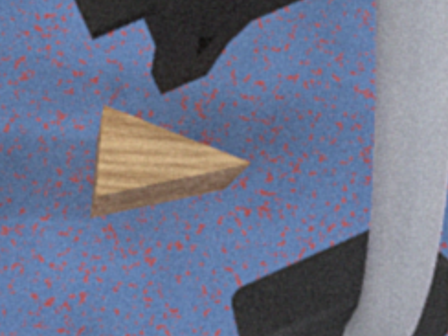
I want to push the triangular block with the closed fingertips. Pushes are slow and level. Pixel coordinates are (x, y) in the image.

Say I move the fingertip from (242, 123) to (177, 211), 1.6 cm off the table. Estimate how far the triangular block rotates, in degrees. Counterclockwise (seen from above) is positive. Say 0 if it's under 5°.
-62
